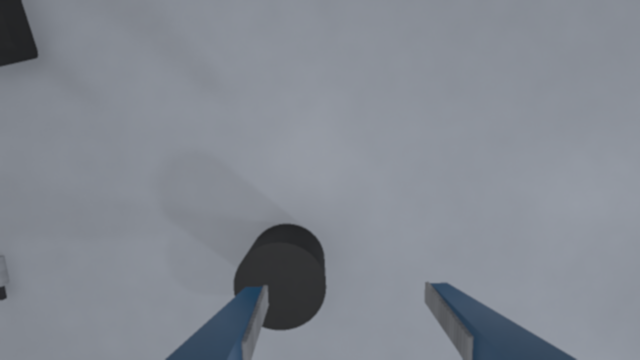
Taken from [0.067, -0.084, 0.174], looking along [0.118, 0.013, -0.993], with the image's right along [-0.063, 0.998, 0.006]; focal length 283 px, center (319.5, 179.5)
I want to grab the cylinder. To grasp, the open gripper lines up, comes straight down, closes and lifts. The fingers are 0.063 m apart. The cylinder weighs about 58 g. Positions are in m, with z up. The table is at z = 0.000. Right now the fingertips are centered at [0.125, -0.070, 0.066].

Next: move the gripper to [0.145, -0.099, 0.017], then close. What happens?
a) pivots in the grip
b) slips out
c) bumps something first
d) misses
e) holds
e
